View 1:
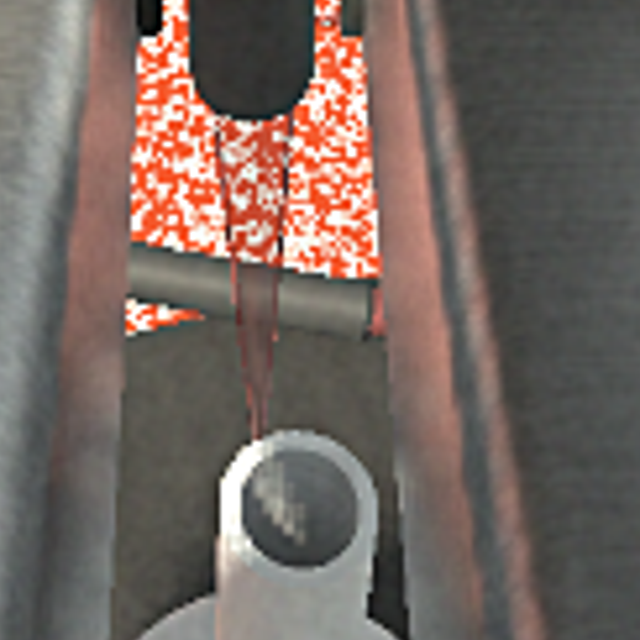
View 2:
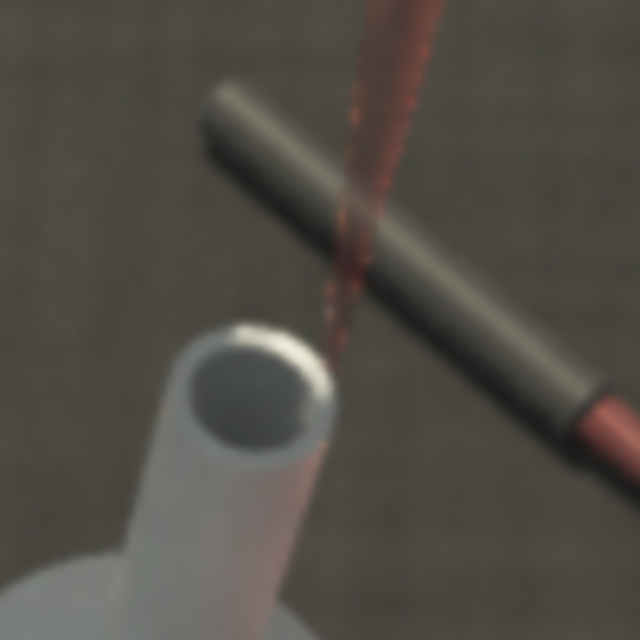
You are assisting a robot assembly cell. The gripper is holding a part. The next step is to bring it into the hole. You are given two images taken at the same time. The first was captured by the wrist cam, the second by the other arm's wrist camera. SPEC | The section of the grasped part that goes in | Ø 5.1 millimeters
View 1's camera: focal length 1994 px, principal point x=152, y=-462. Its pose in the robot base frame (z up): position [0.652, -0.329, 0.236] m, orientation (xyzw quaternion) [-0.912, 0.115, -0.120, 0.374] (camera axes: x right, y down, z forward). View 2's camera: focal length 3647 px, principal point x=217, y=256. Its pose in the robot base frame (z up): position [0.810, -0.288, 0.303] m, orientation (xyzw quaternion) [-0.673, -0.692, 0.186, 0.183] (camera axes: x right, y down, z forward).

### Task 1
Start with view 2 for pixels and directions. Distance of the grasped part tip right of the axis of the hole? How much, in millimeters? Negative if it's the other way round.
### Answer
+4.1
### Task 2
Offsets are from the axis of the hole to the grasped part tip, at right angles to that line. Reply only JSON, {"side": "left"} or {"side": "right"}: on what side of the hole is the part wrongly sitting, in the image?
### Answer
{"side": "right"}
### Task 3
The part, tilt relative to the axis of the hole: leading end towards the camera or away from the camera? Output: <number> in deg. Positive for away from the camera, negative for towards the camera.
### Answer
-3
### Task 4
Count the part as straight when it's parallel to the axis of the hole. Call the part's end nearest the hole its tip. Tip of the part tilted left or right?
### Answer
Right
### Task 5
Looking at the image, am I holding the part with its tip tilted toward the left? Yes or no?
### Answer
No
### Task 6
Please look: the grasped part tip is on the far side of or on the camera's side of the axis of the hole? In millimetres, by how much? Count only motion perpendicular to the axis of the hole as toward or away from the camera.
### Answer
far side, 2.5 mm
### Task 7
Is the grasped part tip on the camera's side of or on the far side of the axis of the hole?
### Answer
far side
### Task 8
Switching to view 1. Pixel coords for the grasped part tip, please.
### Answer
x=258, y=433
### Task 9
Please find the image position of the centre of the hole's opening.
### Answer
x=299, y=507
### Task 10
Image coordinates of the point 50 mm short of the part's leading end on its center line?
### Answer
x=251, y=23
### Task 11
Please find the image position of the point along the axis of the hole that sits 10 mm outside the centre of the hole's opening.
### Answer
x=305, y=434
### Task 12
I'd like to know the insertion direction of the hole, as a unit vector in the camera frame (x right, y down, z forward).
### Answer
[0.00, 0.79, 0.61]
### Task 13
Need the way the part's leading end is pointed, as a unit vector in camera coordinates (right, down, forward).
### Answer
[0.04, 0.75, 0.66]
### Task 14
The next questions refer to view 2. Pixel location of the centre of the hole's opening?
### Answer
x=252, y=397
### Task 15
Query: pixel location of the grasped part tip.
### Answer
x=328, y=364
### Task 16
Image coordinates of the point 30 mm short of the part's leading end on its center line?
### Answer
x=392, y=57
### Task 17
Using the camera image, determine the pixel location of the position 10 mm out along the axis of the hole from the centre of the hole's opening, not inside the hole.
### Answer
x=277, y=312
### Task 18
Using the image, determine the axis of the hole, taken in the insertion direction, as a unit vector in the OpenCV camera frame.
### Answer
[-0.16, 0.57, 0.80]
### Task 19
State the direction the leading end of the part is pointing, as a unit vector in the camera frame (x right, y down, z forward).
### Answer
[-0.10, 0.63, 0.77]
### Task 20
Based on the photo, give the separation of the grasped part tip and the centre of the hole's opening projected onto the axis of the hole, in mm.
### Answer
2.7 mm
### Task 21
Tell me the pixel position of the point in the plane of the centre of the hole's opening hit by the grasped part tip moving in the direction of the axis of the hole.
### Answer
x=321, y=386
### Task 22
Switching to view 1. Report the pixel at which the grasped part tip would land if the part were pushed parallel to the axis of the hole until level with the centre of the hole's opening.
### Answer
x=257, y=453
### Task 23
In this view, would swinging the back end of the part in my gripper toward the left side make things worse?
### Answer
Yes
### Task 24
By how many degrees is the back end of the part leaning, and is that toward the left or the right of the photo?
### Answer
2°, toward the left.
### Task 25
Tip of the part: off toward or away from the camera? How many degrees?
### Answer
Away, 4°
